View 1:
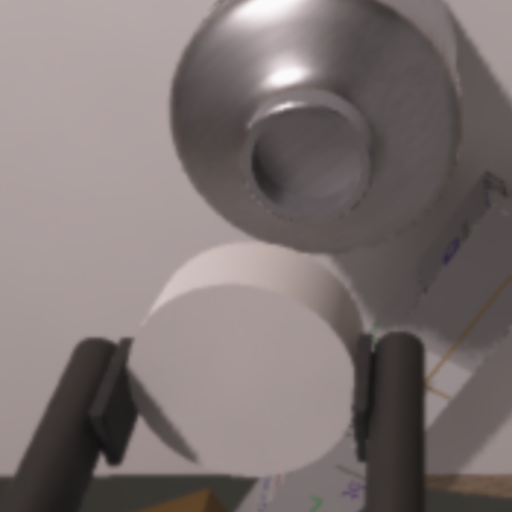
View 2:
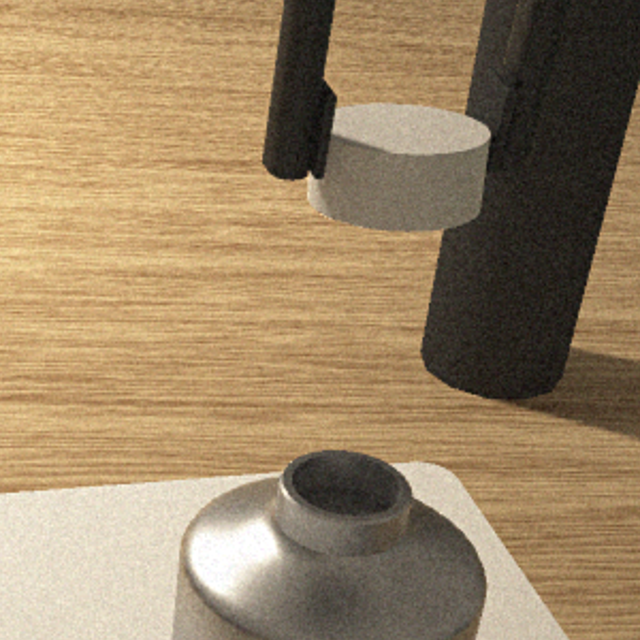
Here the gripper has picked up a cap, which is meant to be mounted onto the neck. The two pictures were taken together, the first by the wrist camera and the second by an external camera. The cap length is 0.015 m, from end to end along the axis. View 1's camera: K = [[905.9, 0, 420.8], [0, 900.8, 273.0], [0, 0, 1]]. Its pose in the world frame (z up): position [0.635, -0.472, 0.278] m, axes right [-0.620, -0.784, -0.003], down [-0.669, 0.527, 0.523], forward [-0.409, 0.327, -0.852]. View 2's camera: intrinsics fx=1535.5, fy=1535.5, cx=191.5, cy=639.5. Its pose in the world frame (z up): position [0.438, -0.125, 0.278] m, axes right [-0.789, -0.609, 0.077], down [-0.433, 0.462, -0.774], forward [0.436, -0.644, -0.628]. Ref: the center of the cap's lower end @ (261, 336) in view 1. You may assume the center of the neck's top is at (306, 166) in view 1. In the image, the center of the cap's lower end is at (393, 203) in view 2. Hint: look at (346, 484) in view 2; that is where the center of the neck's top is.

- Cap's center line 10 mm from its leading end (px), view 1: (249, 367)
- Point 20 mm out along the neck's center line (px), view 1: (295, 205)
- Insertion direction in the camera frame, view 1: [0.00, -0.52, 0.85]
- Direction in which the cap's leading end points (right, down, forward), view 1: [0.03, -0.44, 0.90]
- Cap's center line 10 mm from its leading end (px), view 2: (398, 154)
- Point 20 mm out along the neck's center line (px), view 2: (358, 410)
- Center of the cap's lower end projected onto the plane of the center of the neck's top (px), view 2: (346, 484)
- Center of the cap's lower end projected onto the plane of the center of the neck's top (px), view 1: (306, 165)
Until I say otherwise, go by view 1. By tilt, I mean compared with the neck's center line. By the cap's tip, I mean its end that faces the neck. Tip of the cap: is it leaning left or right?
Right.
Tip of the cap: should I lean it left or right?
Left.
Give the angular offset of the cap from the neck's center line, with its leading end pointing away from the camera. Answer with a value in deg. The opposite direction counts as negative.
5
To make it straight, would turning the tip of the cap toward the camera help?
Yes
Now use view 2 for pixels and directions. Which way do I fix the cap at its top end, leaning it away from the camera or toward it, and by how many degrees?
Toward the camera, 4°
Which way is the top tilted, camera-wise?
Away from the camera.
